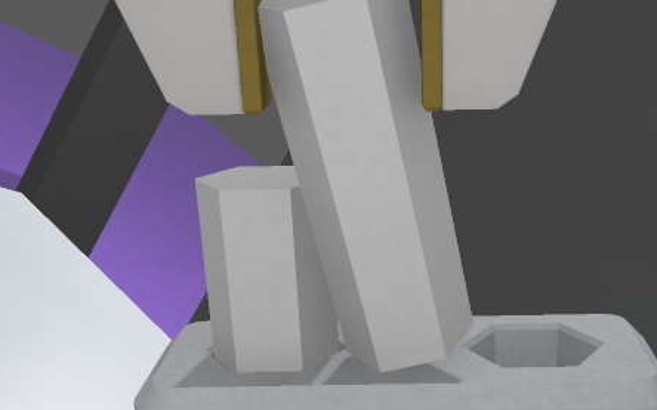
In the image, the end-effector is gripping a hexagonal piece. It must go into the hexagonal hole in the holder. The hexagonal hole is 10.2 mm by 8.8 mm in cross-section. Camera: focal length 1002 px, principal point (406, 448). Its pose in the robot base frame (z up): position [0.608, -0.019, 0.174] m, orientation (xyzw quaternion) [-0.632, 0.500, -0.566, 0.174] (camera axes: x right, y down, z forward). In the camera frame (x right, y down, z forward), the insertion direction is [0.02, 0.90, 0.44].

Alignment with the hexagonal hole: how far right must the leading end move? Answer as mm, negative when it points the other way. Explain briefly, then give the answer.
Leading end at (410, 337), hexagonal hole at (532, 344)
Gap along the axis ≈ 1.3 mm
Pushed straight in, it lands at (410, 353)
Its miss has a component of 122.2 px left
Scale that way ≈ 13.11 px/mm
Offset = 122.2 / 13.11 = 9.3 mm
Answer: 9.3
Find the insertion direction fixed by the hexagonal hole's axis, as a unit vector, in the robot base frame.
[0.00, -0.56, -0.83]
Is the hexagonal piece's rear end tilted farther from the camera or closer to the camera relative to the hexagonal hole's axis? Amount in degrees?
closer, 10°
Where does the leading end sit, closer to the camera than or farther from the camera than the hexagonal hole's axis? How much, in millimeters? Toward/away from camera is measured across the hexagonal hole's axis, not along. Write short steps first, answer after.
Leading end at (410, 337), hexagonal hole at (532, 344)
Gap along the axis ≈ 1.3 mm
Pushed straight in, it lands at (410, 353)
Its miss has a component of 9.9 px closer to the camera
Scale that way ≈ 4.62 px/mm
Offset = 9.9 / 4.62 = 2.1 mm
Answer: closer, 2.1 mm
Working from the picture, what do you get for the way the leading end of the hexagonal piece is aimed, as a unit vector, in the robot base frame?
[0.13, -0.72, -0.68]
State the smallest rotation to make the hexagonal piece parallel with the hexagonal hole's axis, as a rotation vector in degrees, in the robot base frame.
[12, 6, -4]
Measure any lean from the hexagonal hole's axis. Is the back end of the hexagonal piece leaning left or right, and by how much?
Left, 11°
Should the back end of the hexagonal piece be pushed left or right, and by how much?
Right, 11°
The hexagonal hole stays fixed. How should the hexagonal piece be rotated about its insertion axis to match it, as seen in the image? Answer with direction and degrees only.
clockwise 2 degrees
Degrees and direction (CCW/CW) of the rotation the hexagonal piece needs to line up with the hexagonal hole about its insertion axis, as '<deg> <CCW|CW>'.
2 CW
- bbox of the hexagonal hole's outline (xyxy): [470, 324, 596, 365]
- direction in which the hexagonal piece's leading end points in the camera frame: [0.21, 0.80, 0.56]
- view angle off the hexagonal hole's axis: 70°
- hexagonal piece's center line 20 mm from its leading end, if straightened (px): (404, 53)
